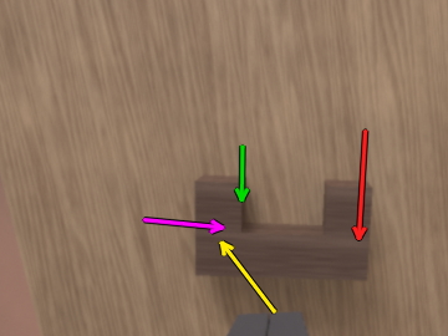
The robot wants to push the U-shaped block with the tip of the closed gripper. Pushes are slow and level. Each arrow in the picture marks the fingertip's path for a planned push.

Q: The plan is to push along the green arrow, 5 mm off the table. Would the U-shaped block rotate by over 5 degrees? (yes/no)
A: yes
